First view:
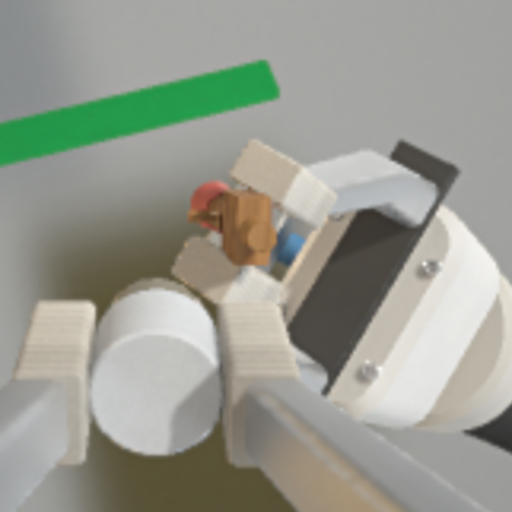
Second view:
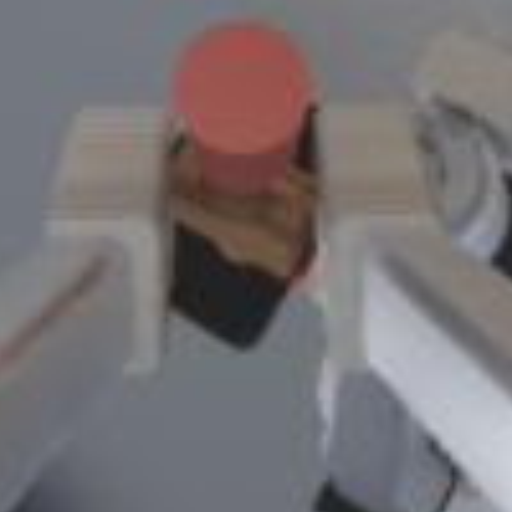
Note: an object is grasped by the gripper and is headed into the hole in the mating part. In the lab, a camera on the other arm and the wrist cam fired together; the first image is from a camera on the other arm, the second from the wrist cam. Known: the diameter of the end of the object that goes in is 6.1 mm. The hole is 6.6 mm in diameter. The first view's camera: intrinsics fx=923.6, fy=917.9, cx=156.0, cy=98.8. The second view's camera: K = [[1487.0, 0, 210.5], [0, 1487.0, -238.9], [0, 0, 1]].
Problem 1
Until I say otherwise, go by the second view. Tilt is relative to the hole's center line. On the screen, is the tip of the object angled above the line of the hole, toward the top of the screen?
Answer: No
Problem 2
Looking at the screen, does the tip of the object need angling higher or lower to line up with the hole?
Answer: Higher
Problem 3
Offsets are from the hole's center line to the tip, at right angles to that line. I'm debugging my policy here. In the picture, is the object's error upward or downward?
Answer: Downward
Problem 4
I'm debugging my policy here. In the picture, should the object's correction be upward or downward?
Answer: Upward
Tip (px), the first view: [262, 237]
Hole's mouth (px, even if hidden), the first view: [156, 324]
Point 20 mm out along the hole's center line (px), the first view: [156, 280]
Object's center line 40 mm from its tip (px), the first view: [220, 209]
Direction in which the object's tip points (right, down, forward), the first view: [0.14, 0.02, -0.99]
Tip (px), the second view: [244, 236]
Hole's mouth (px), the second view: [415, 161]
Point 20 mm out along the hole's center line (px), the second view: [393, 114]
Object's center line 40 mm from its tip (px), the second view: [242, 116]
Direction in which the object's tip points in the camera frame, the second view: [0.02, 0.54, 0.84]
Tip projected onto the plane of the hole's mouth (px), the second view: [290, 283]
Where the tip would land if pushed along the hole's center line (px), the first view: [279, 289]
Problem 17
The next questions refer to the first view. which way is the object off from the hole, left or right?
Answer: right
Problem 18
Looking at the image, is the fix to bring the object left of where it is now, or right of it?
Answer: The fix is to bring it left.
